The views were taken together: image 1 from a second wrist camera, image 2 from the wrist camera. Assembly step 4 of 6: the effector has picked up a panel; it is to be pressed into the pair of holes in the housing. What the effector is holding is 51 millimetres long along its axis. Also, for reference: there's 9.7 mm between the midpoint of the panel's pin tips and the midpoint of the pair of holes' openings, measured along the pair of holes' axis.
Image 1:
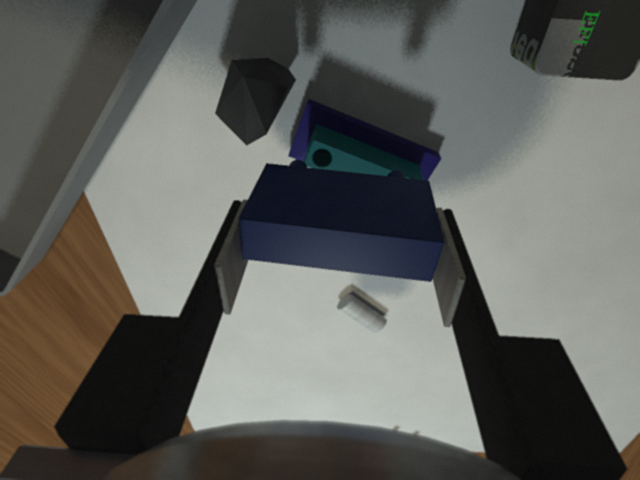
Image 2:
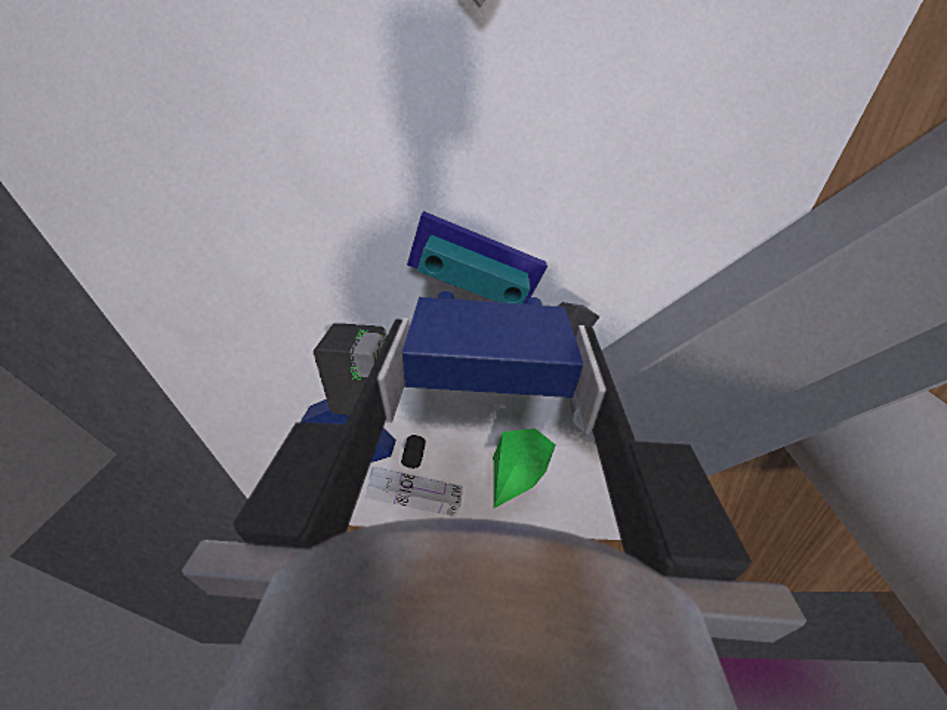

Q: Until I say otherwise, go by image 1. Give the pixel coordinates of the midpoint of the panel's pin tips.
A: (346, 173)

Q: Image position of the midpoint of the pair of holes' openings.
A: (364, 174)

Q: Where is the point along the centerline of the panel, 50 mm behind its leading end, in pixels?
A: (337, 249)

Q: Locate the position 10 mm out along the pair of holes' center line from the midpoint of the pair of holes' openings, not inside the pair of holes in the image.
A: (365, 185)

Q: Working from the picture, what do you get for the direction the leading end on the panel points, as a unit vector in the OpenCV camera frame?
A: [0.11, -0.59, 0.80]

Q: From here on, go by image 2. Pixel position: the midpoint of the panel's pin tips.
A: (489, 301)

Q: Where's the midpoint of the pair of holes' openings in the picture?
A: (474, 280)

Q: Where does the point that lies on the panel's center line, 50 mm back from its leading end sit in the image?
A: (491, 374)

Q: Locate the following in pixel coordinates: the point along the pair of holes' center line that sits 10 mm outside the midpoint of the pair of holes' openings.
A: (472, 290)

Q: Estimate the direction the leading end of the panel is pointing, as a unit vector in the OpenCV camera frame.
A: [0.03, -0.62, 0.79]

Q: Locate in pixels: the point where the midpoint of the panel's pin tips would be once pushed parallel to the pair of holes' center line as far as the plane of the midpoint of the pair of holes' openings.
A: (490, 291)

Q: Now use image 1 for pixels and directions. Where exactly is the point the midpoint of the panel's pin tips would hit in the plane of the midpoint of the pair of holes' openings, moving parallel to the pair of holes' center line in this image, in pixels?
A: (347, 162)

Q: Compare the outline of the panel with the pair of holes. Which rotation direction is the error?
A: Counterclockwise

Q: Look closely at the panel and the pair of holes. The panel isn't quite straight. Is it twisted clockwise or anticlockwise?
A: anticlockwise

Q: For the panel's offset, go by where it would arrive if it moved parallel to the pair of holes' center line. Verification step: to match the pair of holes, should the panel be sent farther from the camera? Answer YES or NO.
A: YES

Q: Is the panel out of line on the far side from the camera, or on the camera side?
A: On the camera side, 6 mm.

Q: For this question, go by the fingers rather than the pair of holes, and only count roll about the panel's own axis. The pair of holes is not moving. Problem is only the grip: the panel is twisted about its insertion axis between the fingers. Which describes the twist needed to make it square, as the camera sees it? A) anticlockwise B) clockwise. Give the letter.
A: A

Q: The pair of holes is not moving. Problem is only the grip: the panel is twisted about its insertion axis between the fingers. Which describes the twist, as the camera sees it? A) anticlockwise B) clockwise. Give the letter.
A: B

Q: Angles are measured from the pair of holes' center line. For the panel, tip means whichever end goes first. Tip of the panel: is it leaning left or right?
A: Right.

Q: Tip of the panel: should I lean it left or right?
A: Left.
